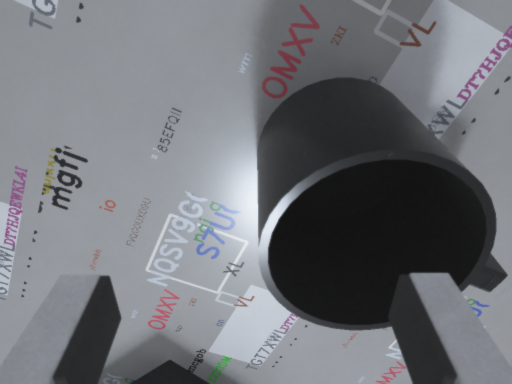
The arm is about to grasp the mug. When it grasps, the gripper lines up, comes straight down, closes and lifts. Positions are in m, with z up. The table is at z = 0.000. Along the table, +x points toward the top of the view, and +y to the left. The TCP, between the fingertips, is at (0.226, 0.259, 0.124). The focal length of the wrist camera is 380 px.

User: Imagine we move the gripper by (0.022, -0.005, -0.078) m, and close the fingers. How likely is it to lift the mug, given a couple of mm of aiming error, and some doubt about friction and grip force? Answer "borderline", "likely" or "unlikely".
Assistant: unlikely

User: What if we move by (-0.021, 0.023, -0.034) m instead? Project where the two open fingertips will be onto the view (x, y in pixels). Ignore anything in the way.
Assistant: (90, 265) and (286, 264)

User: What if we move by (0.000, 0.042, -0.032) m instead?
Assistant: (17, 220) and (232, 220)

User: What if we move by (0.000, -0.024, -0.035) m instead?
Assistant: (224, 215) and (434, 214)

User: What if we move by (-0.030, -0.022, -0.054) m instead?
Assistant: (223, 247) and (391, 246)

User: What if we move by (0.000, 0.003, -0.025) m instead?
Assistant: (130, 233) and (356, 233)
